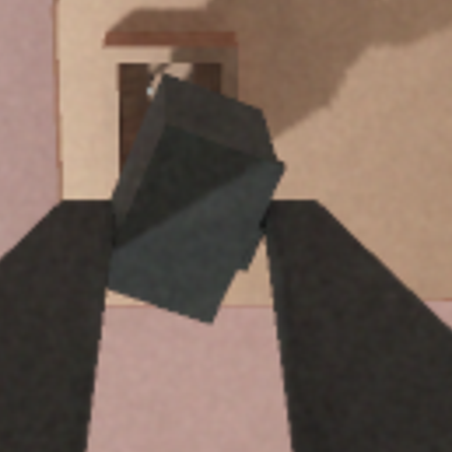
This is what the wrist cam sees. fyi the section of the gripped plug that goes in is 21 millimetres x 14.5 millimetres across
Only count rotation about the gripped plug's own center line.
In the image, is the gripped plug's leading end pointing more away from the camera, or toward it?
away
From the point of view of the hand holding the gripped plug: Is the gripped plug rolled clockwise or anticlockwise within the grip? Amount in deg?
clockwise, 22°
